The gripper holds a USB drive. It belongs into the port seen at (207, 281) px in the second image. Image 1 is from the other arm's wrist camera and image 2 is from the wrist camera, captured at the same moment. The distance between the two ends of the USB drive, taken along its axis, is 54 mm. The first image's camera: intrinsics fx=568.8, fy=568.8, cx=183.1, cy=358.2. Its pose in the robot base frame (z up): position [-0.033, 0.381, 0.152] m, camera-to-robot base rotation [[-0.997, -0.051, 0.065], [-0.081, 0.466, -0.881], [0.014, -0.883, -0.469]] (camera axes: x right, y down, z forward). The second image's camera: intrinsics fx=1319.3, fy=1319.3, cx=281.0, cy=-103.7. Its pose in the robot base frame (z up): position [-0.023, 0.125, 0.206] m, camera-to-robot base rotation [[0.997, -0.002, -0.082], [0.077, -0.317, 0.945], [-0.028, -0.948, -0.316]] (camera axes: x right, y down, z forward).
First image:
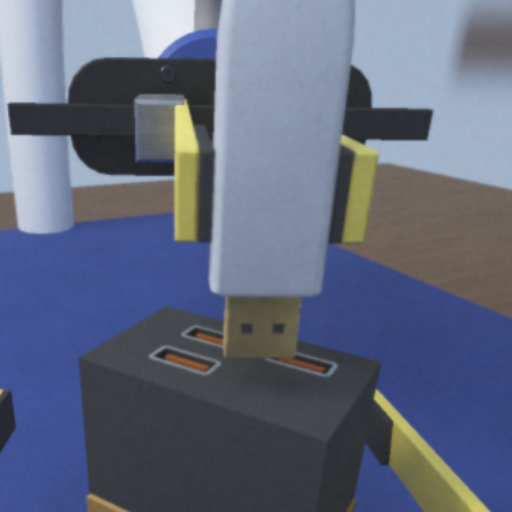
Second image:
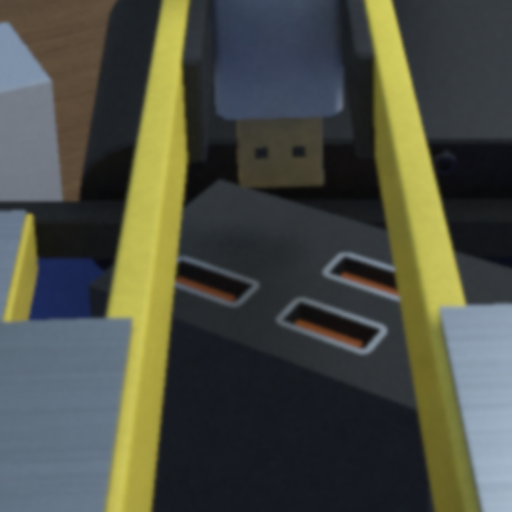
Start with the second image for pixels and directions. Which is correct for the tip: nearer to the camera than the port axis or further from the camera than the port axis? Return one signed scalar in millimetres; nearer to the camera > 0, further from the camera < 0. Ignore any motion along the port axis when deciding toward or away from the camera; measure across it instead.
-12.0
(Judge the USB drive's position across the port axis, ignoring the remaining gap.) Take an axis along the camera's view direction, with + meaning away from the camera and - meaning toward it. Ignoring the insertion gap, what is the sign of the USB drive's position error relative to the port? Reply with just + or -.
+
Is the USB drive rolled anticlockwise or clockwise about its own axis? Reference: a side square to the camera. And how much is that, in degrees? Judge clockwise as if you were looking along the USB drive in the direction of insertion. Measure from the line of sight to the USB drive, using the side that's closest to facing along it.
0 degrees
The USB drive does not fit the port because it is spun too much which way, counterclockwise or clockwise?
counterclockwise
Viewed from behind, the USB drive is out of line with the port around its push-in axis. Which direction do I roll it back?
Clockwise
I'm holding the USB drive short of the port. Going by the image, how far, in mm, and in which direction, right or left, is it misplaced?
11.0 mm, right
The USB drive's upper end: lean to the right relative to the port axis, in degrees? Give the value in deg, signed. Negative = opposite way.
0
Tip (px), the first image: (258, 353)
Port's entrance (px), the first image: (300, 361)
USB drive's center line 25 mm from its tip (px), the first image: (270, 208)
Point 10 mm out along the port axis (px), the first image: (305, 315)
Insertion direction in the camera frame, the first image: [-0.01, 0.88, 0.47]
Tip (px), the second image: (281, 179)
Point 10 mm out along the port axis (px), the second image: (203, 217)
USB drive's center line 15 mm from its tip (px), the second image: (278, 86)
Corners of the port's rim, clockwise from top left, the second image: (160, 277), (181, 259), (254, 285), (234, 303)
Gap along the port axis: 8.2 mm
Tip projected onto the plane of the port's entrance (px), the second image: (282, 228)
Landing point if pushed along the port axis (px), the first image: (254, 393)
